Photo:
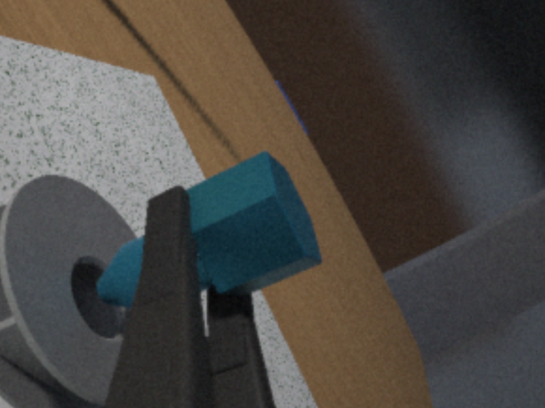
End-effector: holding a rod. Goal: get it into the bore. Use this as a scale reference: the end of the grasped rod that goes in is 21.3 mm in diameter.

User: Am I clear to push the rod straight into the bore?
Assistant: Yes. It's lined up and straight, so slide it straight in.
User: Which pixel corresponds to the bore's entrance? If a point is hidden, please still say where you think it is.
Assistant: (102, 298)
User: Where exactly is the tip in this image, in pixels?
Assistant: (104, 292)
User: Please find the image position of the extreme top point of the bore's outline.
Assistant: (84, 260)
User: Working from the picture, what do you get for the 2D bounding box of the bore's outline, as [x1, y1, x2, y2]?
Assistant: [73, 259, 128, 336]
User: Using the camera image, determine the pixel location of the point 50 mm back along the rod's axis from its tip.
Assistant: (253, 227)
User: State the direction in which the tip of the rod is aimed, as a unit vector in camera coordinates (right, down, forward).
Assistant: [-0.84, 0.43, 0.34]
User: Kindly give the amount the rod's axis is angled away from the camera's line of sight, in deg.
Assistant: 58.2°
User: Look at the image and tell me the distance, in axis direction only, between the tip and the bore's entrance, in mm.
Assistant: 2.5 mm
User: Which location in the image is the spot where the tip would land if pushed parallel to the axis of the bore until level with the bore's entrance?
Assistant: (98, 295)
